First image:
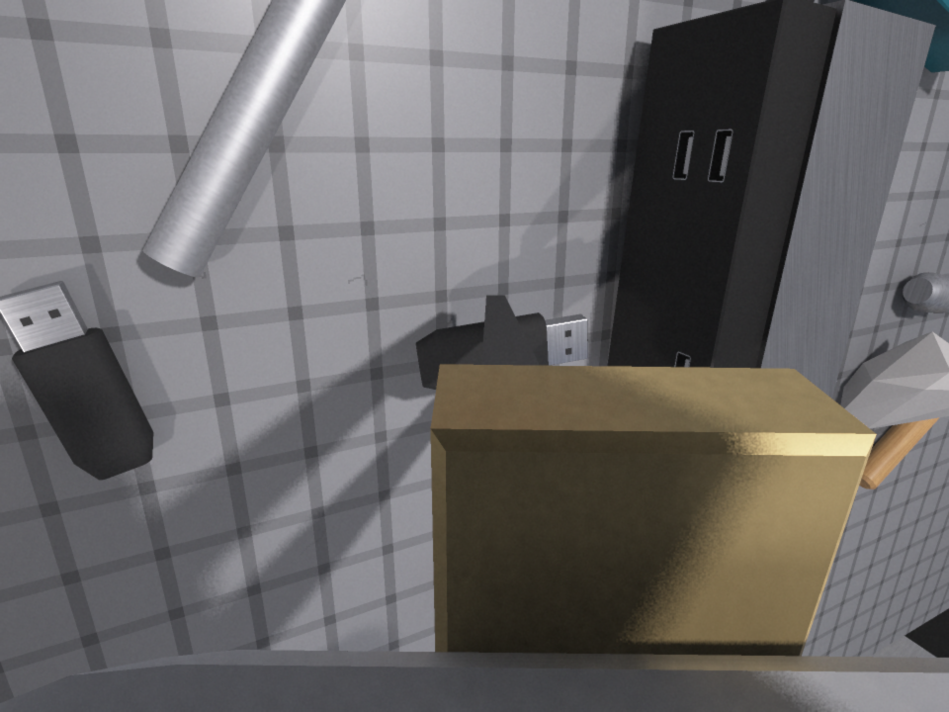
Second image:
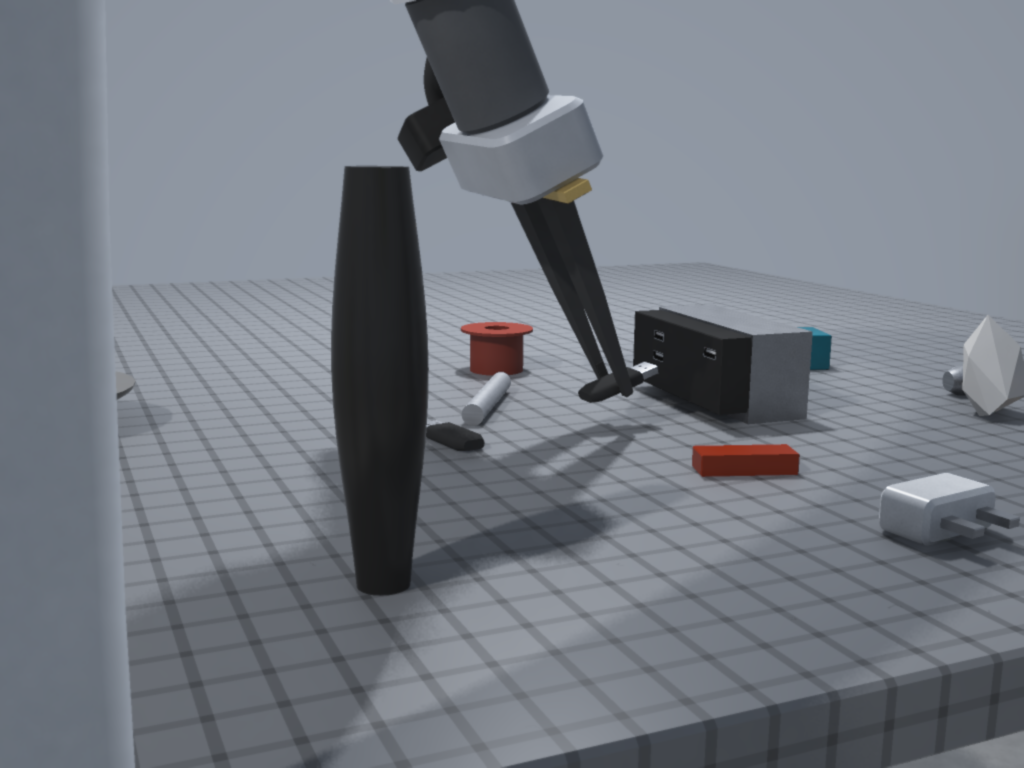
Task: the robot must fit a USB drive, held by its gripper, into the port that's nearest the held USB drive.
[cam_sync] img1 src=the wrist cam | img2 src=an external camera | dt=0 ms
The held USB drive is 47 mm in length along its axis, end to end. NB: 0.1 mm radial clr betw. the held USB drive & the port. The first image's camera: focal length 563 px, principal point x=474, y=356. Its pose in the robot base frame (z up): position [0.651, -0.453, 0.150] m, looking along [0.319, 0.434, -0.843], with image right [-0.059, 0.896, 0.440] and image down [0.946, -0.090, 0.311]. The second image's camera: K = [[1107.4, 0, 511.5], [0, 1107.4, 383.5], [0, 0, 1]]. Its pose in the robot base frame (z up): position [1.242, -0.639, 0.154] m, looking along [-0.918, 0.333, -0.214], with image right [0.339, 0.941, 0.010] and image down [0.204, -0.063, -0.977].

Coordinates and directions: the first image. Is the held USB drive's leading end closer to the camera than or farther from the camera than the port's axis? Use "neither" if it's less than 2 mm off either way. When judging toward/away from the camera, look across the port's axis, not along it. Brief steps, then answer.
The first image: tip at x=585, y=336, port at x=680, y=374
The second image: tip at x=651, y=367, port at x=709, y=353
Let g be the gap along the axis, d the offset away from the first image's camera, and s the offset downward in the first image
s ≈ -14.3 mm
In the first image it looks 22.7 mm out along the axis: 0.7 g + 0.71 d + 0.04 s = 22.7
In the second image it looks 5.8 mm across the axis (down is positive): 0.98 d - 0.19 s = 5.8
Solving: g = 30.1 mm, d = 3.1 mm
Answer: farther
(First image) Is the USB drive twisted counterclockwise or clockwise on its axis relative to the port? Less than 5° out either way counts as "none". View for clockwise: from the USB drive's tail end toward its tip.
none
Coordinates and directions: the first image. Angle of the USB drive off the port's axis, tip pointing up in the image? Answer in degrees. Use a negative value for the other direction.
3
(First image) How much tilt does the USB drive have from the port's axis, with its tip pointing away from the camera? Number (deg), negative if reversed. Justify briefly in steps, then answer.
If it were straight, the USB drive would be seen about 53° from end-on
It's seen about 71° from end-on
Its tail end leans 71 - 53 = 18° farther from the camera, so its tip points closer to the camera
Answer: -18
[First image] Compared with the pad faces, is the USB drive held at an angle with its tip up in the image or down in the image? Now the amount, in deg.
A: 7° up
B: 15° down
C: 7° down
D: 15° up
A
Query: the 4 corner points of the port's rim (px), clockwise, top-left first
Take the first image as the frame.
x=678, y=352, x=690, y=357, x=683, y=396, x=671, y=390
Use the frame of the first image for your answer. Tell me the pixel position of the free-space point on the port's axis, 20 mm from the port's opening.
x=627, y=382
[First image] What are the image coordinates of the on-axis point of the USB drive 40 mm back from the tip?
x=443, y=360
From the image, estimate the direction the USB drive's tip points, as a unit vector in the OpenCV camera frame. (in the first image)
[0.98, -0.17, 0.14]
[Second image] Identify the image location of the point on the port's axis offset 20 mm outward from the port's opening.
x=678, y=355
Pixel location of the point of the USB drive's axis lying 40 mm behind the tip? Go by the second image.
x=594, y=392
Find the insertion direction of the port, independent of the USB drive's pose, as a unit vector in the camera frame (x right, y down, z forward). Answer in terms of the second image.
[0.94, -0.07, 0.34]
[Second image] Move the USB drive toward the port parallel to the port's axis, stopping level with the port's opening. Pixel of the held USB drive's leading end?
x=698, y=364
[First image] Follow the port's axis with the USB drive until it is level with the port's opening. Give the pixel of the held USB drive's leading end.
x=666, y=327
